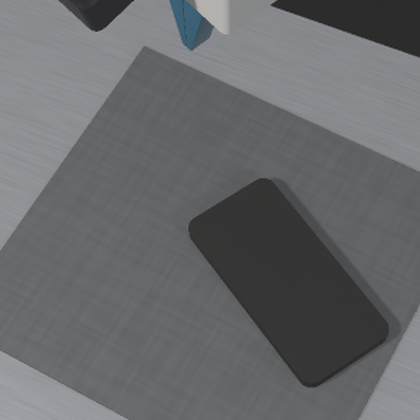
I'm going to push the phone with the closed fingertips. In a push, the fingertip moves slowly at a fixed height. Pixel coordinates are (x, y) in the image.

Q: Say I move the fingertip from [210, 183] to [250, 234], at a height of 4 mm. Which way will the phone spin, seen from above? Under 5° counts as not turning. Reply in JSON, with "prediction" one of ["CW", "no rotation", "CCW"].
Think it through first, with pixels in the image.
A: In the image, it goes mostly down.
The center of mass is at [286, 279].
The push's line passes through the center of mass.
Pushing down, through the center of mass, slides it with almost no turn.
Answer: {"prediction": "no rotation"}
